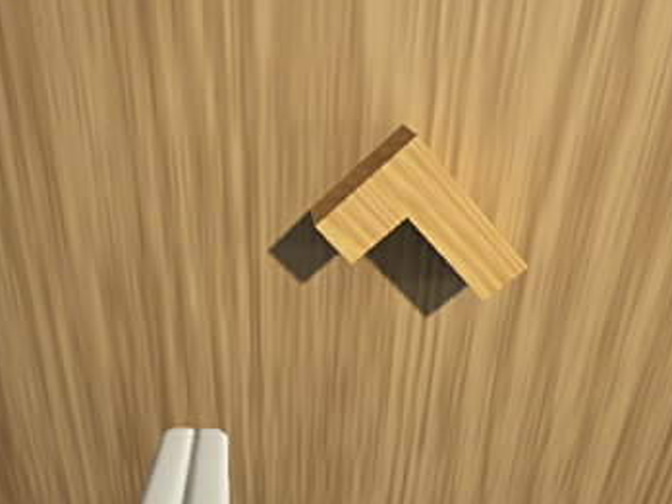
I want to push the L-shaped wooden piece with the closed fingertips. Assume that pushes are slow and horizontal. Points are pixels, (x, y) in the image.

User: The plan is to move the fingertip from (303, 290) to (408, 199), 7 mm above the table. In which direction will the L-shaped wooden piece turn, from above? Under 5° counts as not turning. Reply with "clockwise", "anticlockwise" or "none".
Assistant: clockwise
